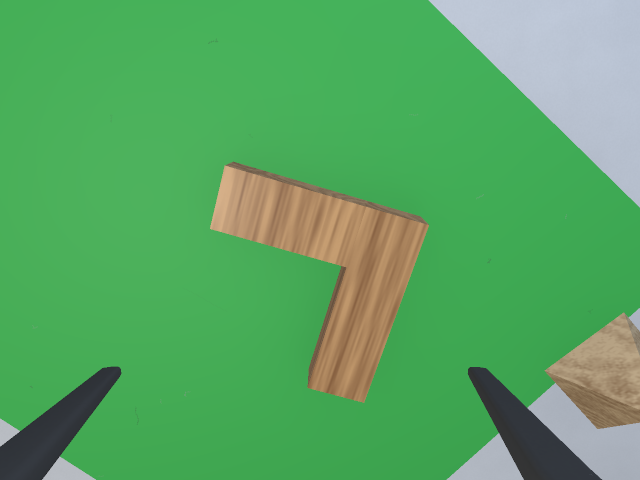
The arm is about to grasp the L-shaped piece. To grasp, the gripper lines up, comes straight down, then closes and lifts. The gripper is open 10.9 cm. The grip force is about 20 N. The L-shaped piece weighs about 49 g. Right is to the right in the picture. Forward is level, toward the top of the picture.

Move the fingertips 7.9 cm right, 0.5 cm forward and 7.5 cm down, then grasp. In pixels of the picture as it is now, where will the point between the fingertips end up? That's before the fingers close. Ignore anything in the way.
(472, 275)

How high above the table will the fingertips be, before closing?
1.0 cm

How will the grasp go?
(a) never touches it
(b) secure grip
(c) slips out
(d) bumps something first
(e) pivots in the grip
d

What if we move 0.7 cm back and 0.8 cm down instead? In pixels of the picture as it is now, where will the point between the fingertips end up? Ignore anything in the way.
(295, 376)

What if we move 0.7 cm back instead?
(294, 391)

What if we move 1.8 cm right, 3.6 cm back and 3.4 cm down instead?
(345, 405)

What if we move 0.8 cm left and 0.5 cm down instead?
(270, 363)

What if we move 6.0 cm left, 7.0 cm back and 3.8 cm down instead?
(166, 465)
